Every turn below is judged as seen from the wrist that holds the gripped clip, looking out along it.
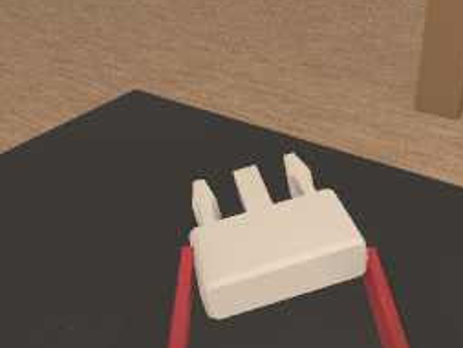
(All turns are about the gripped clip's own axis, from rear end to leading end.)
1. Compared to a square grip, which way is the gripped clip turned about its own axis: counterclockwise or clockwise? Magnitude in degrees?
counterclockwise, 12°
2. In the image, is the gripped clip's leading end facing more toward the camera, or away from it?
away
